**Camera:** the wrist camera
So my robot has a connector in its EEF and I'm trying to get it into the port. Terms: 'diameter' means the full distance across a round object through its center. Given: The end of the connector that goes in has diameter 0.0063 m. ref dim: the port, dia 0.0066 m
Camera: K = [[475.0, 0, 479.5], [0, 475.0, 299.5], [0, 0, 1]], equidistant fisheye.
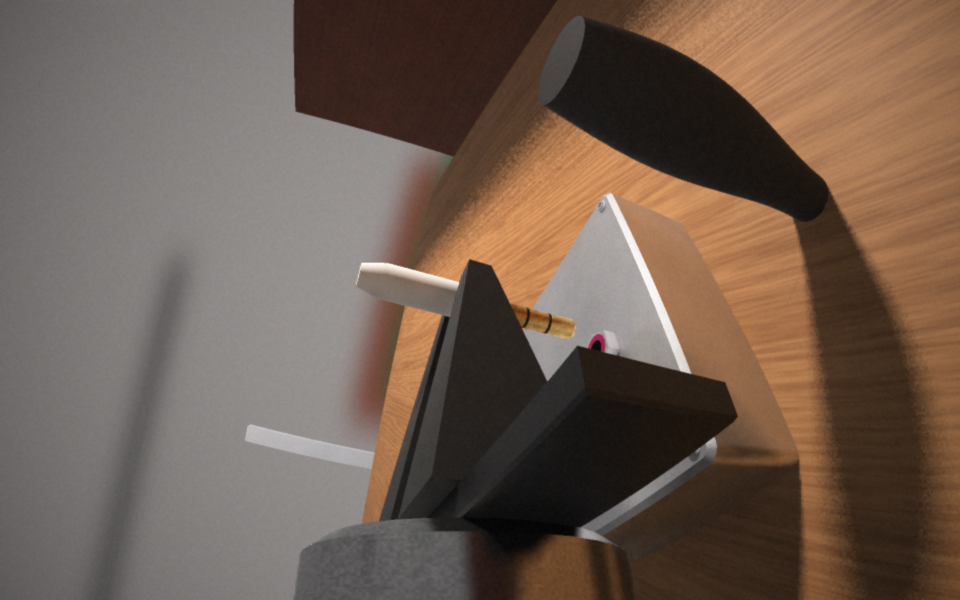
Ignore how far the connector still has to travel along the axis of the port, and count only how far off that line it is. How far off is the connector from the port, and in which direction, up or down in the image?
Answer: 4 mm up
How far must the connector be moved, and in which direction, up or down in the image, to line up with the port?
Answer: 4 mm down
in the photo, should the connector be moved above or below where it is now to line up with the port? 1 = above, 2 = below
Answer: 2
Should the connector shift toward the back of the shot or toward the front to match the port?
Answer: Toward the front
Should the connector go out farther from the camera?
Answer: No
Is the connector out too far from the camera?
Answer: Yes
